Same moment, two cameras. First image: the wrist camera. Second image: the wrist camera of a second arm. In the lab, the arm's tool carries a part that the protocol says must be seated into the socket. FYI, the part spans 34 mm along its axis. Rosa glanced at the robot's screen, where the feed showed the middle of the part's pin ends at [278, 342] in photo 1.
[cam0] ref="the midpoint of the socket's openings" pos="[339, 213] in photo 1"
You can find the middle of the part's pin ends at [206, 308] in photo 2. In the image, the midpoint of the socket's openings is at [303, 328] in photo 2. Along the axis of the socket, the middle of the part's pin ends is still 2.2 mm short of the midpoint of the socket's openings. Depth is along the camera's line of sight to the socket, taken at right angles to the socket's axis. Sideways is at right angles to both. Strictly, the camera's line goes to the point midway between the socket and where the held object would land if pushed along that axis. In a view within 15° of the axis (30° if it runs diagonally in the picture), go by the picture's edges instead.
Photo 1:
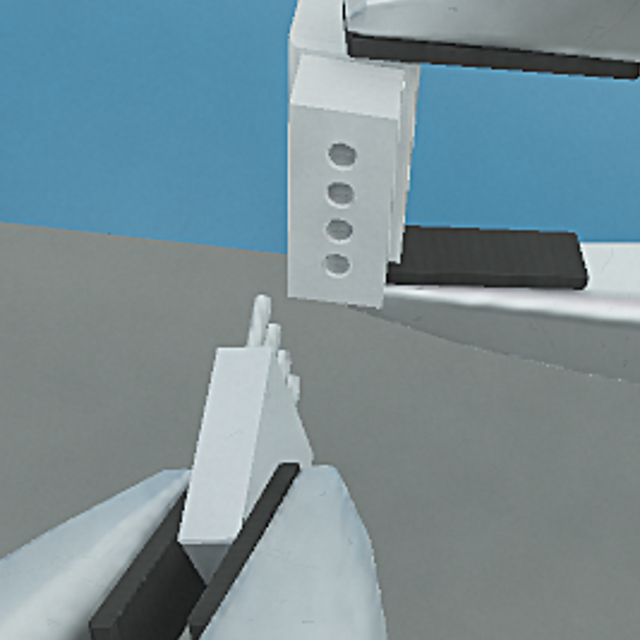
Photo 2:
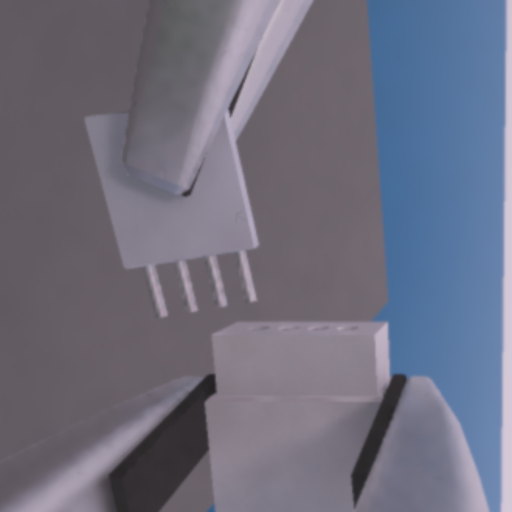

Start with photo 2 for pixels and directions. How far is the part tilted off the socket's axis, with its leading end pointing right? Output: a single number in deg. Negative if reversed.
+8.0
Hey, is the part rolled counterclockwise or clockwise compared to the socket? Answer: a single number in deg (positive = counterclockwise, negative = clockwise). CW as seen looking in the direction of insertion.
+12.3
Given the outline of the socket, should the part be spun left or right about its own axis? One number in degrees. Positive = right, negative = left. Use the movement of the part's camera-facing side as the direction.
-12.3
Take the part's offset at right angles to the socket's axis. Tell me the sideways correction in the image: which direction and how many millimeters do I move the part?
Right, 15.5 mm
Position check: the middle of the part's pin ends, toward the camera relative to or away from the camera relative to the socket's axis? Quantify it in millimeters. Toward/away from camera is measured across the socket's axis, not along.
12.6 mm away
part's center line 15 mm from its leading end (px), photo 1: [262, 442]
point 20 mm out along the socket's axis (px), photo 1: [318, 330]
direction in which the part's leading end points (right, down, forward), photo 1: [-0.02, -0.82, 0.57]
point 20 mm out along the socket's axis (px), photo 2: [295, 208]
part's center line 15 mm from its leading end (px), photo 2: [186, 224]
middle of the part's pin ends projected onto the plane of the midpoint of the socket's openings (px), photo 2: [207, 321]
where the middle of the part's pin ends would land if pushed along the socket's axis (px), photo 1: [281, 330]
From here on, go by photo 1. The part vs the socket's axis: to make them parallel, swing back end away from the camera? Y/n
no
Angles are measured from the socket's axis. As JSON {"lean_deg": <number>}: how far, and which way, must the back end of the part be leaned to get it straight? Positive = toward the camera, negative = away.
{"lean_deg": 8.2}
